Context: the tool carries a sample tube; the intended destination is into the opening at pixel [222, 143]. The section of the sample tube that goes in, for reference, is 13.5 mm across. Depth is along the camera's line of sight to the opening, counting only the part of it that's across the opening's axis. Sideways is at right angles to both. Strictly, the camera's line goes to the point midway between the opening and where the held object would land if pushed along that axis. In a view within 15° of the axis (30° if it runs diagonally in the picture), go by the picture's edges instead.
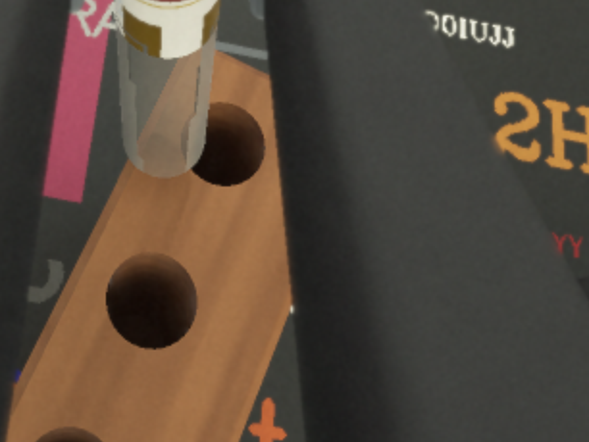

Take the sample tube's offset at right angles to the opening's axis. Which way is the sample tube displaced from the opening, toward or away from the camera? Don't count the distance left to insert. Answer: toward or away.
toward
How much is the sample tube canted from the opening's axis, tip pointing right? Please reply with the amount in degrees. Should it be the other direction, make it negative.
5.0
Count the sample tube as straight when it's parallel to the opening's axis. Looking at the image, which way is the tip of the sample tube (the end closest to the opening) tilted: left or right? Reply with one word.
right
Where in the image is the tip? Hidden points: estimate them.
(163,138)
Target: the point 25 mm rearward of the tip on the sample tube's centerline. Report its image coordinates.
(165,82)
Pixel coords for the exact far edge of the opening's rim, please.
(236,105)
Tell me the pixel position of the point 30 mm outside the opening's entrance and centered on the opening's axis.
(251,77)
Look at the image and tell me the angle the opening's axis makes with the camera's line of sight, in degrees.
20.4
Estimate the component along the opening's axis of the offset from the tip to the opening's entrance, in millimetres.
3.5
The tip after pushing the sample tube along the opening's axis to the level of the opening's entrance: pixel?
(161,145)
